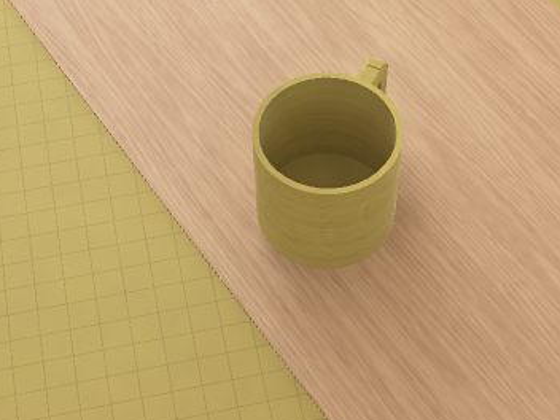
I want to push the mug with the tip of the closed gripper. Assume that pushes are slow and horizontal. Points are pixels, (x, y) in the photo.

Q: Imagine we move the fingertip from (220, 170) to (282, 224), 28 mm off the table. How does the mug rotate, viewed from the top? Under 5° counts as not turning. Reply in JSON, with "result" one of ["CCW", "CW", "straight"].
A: {"result": "CCW"}
